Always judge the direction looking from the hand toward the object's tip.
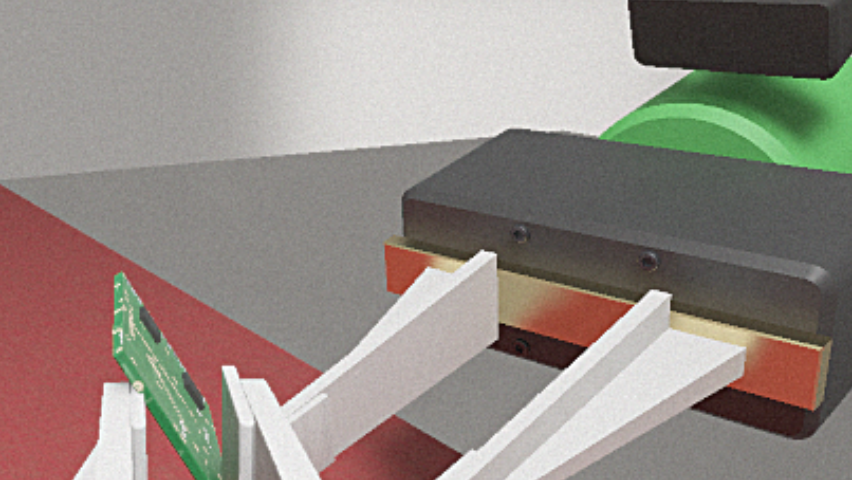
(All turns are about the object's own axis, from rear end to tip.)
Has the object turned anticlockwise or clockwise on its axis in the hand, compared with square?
Anticlockwise
